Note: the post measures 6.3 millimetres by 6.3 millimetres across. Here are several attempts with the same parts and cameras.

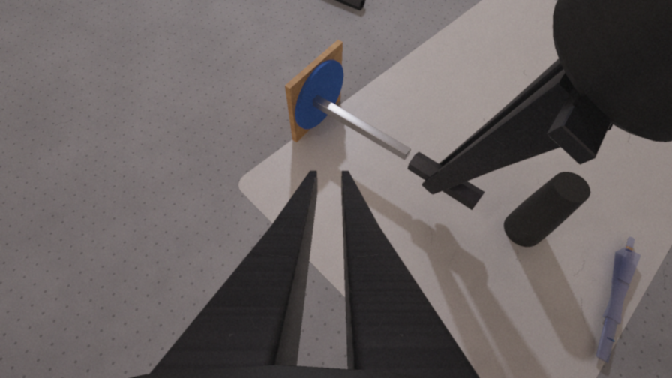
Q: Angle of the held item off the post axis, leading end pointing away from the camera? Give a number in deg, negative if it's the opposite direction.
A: 1
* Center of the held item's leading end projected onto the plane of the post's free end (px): (406, 156)
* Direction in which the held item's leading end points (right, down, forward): [-0.78, -0.55, 0.30]
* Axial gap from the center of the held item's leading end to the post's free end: 4.6 mm

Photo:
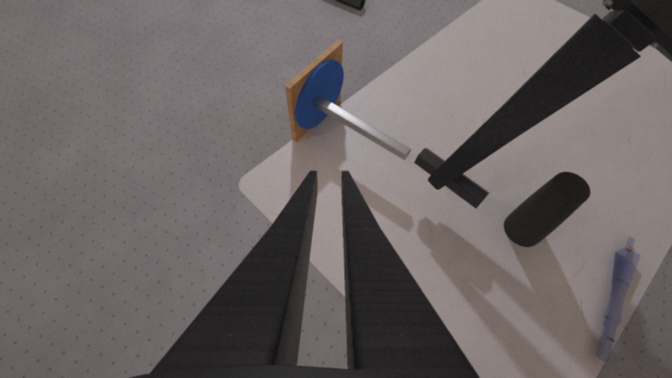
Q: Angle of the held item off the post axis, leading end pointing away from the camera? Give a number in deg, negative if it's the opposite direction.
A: 4
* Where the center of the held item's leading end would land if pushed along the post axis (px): (411, 149)
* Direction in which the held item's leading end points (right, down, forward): [-0.72, -0.61, 0.34]
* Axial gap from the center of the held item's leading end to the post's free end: 6.8 mm

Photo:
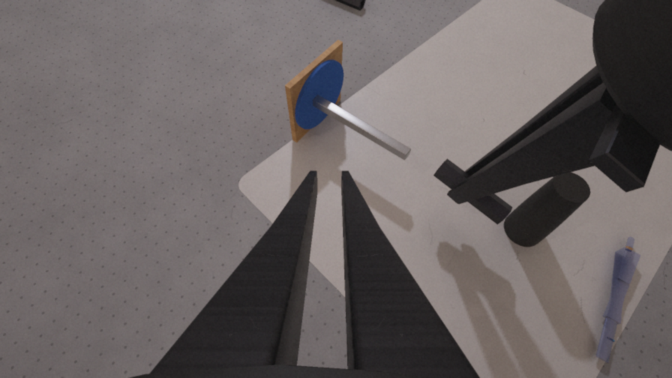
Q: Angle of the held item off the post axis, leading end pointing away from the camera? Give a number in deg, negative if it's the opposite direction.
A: -2
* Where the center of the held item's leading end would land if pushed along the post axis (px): (409, 149)
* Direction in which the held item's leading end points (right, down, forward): [-0.75, -0.63, 0.23]
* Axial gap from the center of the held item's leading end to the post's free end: 21.6 mm

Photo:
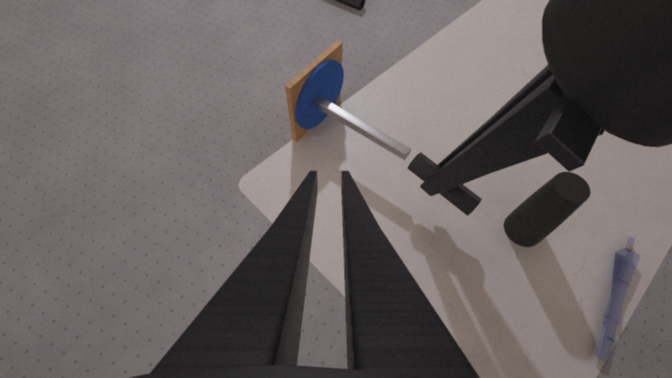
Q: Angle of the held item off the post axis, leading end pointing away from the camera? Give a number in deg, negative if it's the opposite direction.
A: -3
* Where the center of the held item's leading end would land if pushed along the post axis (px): (406, 155)
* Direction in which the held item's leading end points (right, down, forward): [-0.74, -0.63, 0.22]
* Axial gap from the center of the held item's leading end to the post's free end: 5.4 mm

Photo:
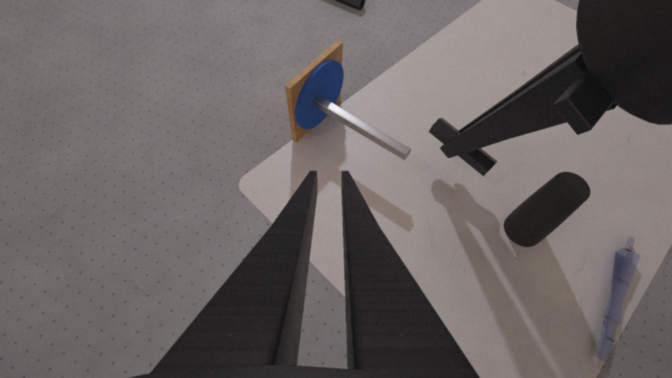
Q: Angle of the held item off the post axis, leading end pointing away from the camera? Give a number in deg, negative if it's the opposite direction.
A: 0
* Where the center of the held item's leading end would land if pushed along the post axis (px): (433, 123)
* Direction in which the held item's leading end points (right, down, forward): [-0.71, -0.66, 0.24]
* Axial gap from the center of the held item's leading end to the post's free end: 1.2 mm

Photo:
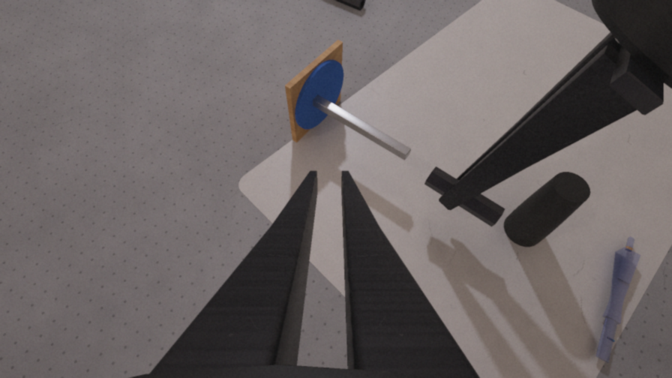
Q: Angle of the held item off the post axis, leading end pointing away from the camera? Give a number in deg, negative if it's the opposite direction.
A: -2
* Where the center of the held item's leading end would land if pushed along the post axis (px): (403, 159)
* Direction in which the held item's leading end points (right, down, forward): [-0.80, -0.55, 0.25]
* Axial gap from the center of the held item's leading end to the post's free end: 19.0 mm

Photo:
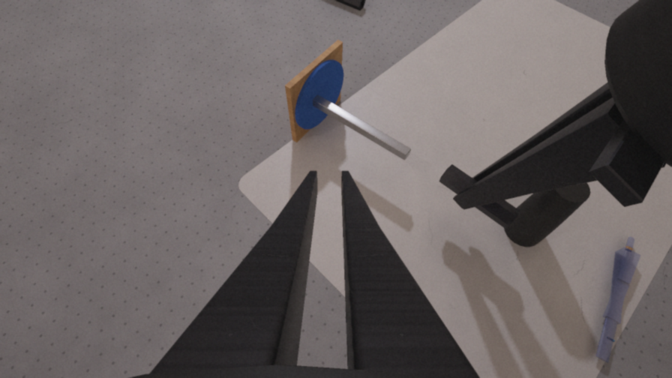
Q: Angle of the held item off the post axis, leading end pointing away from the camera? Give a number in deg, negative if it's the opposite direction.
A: 3
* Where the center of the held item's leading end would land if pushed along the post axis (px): (409, 151)
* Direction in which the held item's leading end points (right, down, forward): [-0.74, -0.60, 0.32]
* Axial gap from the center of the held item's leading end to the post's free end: 25.9 mm

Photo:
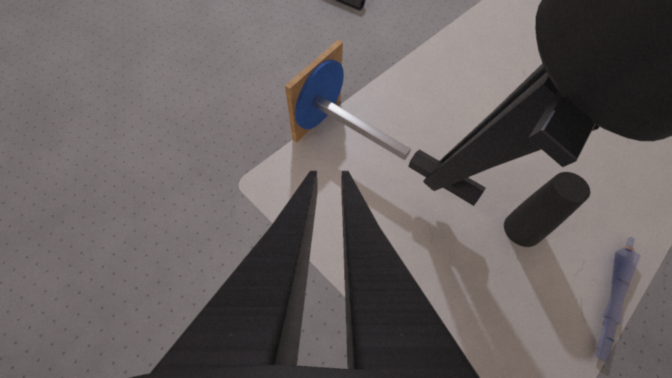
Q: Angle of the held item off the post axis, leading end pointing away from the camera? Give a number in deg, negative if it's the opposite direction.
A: 0
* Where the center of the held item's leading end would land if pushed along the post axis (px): (408, 154)
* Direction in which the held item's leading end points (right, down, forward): [-0.80, -0.53, 0.29]
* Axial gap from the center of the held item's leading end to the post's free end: 4.0 mm
